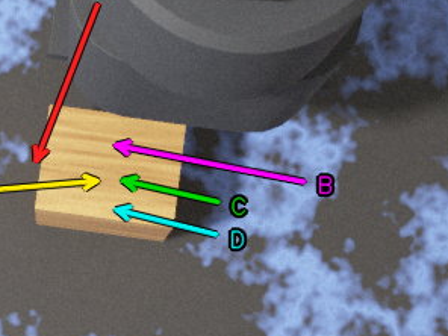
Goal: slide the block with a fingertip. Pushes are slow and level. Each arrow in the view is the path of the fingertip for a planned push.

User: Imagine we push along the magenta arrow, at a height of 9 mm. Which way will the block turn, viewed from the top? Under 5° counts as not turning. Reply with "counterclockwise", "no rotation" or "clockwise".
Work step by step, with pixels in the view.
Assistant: The push goes from [303, 181] to [116, 145].
In the view, it goes mostly left.
The center of mass is at [108, 175]. Projected to the push's height, it's at [107, 180].
The push's line passes above the center of mass.
Pushing left, above the center of mass, turns it counterclockwise.
Answer: counterclockwise
